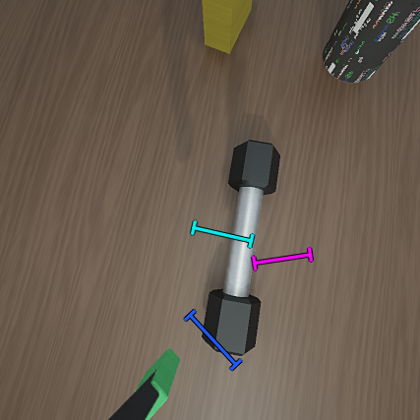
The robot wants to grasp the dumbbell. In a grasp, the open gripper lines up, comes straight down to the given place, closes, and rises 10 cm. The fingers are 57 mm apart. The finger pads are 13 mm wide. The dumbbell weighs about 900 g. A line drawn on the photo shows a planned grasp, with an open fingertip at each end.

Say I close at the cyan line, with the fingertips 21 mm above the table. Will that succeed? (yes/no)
no
